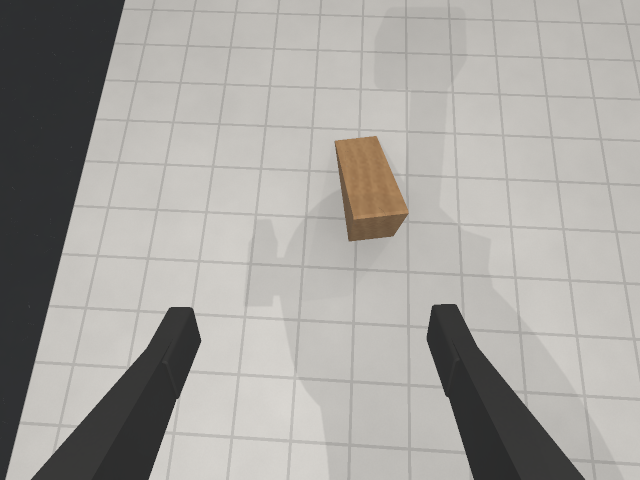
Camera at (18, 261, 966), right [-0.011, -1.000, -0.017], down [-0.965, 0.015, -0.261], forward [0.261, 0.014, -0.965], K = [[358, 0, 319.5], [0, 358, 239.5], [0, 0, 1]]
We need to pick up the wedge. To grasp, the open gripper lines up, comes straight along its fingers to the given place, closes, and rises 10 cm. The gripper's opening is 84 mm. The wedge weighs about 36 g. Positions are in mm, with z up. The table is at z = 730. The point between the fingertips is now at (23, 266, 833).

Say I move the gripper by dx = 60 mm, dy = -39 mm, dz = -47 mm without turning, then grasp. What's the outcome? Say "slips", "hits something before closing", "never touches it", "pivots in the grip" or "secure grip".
never touches it
